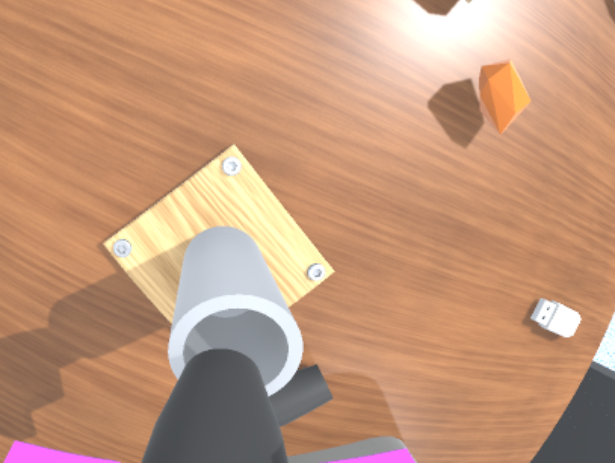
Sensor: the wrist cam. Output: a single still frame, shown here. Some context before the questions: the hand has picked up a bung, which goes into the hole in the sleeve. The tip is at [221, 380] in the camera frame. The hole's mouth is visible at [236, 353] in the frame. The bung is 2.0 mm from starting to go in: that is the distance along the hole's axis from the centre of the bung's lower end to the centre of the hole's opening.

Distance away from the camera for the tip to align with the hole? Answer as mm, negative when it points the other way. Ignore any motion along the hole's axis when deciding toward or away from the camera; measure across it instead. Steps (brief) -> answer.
Tip at [221, 380], hole at [236, 353]
Gap along the axis ≈ 2.0 mm
Pushed straight in, it lands at [221, 375]
Its miss has a component of 20.4 px away from the camera
Scale that way ≈ 3.78 px/mm
Offset = 20.4 / 3.78 = 5.4 mm
Answer: -5.4
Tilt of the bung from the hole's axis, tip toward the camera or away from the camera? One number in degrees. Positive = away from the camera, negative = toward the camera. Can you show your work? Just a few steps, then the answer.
Tip at [221, 380]
20 mm back along its center line: [217, 439]
If it were straight, that would be at [226, 441]
The difference has a component of 1.9 px toward the camera
At about 3.99 px/mm, that's 1.9 / 3.99 = 0.5 mm
Its back end leans asin(0.5 / 20) = 1° that way, so its tip points away from the camera
Answer: 1
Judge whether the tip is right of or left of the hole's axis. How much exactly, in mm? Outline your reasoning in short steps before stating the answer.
Tip at [221, 380], hole at [236, 353]
Gap along the axis ≈ 2.0 mm
Pushed straight in, it lands at [221, 375]
Its miss has a component of 17.6 px left
Scale that way ≈ 4.77 px/mm
Offset = 17.6 / 4.77 = 3.7 mm
Answer: Left, 3.7 mm
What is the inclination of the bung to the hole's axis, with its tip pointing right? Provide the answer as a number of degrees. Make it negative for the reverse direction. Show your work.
Tip at [221, 380]
20 mm back along its center line: [217, 439]
If it were straight, that would be at [226, 441]
The difference has a component of 8.7 px left
At about 6.05 px/mm, that's 8.7 / 6.05 = 1.4 mm
Its back end leans asin(1.4 / 20) = 4° that way, so its tip points right
Answer: 4
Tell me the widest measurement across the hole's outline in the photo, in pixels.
105 px
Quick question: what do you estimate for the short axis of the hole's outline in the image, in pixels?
85 px
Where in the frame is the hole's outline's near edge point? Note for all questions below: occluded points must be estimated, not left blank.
[231, 308]
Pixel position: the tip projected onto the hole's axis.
[236, 358]
